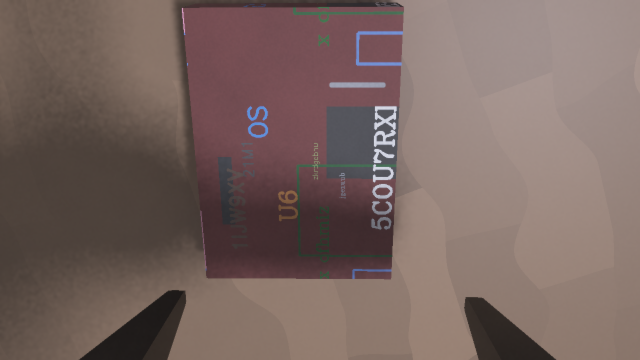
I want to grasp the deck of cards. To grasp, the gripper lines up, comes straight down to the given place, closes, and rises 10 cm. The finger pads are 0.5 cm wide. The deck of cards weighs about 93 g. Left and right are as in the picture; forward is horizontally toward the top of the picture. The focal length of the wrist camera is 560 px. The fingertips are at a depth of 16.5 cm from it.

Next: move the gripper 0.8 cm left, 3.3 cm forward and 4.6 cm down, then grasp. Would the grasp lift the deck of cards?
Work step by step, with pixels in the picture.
Open fingertips: [187, 140] and [421, 145]
Their height above the table: 0.6 cm
Way in: clear.
The fingers overlap it by 1.2 cm from their tips.
Width at the pads: 6.6 cm
Once gripped, the pads press on it head-on.
Weight: about 93 g
Center of mass: [297, 146], 0.2 cm horizontally from the middle of where it's gripped
The pads can hold that.
Answer: Yes.

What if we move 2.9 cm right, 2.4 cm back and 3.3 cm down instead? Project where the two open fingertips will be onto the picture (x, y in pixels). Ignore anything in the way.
[291, 301] and [517, 306]

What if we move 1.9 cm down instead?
[200, 263] and [451, 268]

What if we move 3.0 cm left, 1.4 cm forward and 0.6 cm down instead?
[86, 241] and [362, 247]

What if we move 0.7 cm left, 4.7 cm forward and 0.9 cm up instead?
[135, 155] and [463, 162]

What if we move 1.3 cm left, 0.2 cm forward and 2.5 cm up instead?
[109, 341] and [434, 349]
